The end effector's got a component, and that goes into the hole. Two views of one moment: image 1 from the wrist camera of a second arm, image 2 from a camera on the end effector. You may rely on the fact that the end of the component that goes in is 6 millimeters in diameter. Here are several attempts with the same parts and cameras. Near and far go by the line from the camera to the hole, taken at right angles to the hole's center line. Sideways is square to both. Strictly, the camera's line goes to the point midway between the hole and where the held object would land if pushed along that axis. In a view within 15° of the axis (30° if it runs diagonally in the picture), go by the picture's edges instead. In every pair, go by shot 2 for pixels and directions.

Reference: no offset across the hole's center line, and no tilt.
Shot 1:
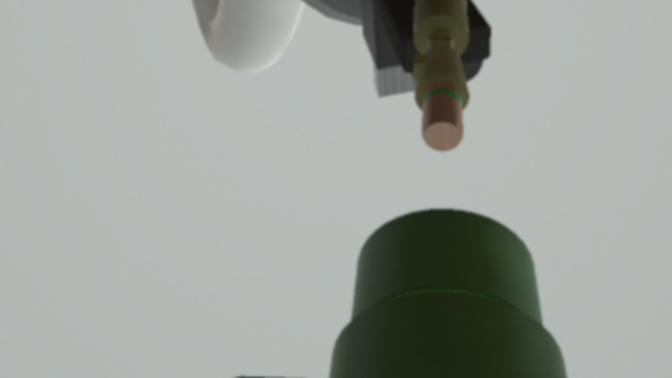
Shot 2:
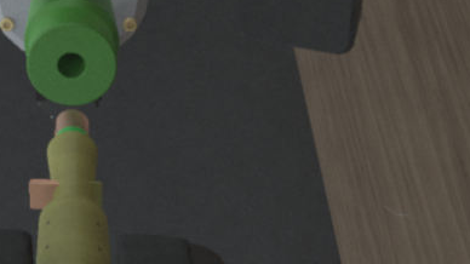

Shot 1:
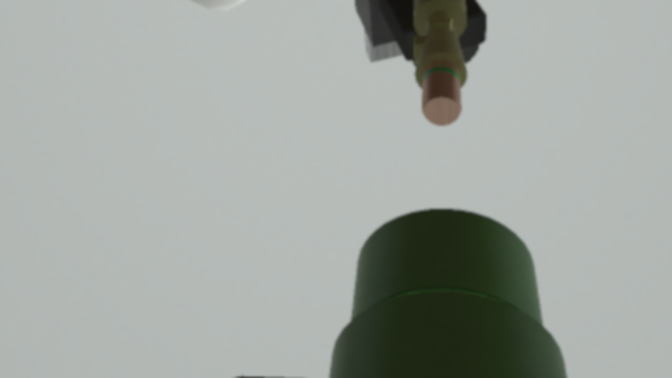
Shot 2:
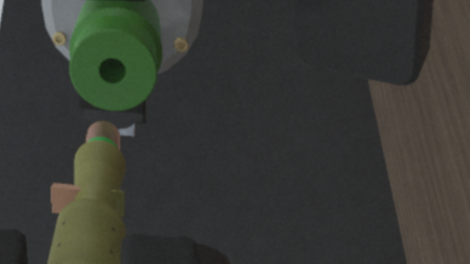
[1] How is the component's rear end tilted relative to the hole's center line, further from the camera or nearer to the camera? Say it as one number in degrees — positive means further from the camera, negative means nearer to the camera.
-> 0
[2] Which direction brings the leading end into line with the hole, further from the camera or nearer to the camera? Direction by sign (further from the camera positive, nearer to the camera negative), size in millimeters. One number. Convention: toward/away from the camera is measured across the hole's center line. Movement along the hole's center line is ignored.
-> 0
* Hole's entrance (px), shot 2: [112, 71]
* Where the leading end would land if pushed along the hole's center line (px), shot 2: [112, 71]

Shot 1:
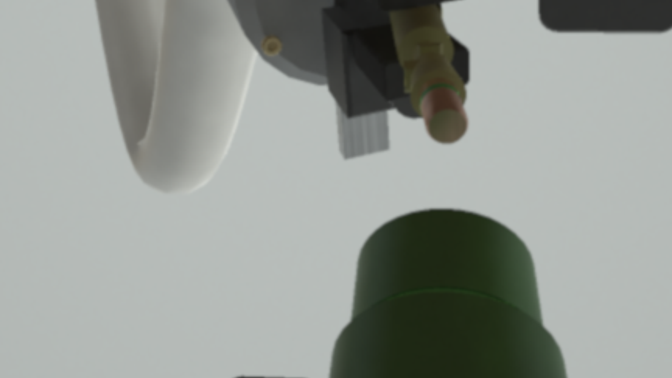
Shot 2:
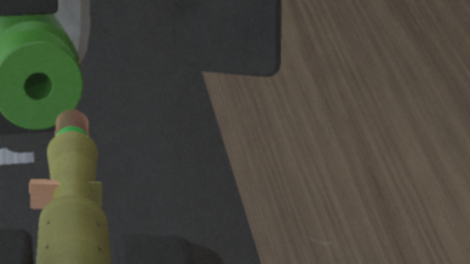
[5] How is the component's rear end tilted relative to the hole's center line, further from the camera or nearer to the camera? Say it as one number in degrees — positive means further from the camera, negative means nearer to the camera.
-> 4
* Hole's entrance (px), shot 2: [38, 86]
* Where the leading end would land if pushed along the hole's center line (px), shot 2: [54, 82]

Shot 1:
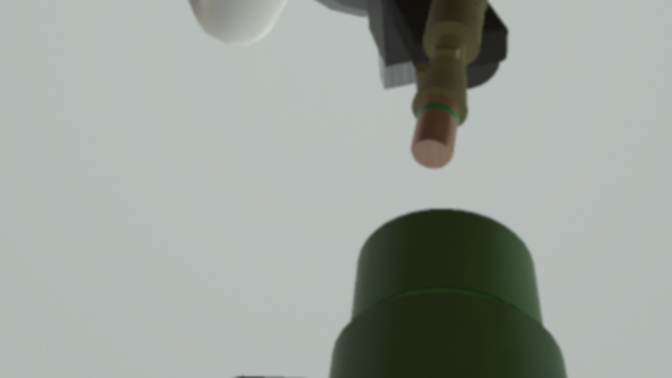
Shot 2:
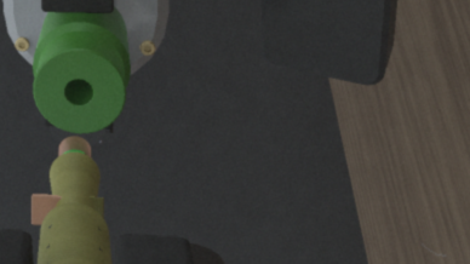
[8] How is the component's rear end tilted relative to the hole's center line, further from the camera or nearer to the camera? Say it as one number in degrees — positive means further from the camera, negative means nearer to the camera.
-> -7
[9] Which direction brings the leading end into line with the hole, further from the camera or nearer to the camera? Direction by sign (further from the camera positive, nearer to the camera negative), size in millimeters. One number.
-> -2
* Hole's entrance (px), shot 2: [79, 92]
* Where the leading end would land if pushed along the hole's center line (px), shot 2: [79, 99]
